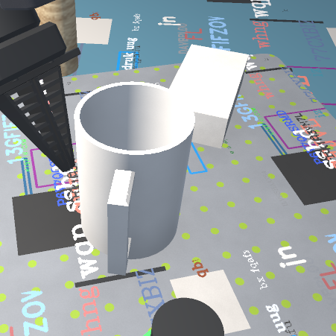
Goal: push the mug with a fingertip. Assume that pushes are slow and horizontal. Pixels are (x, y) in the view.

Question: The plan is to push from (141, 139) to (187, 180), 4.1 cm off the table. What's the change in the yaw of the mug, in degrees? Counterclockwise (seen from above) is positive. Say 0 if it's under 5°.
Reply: -36
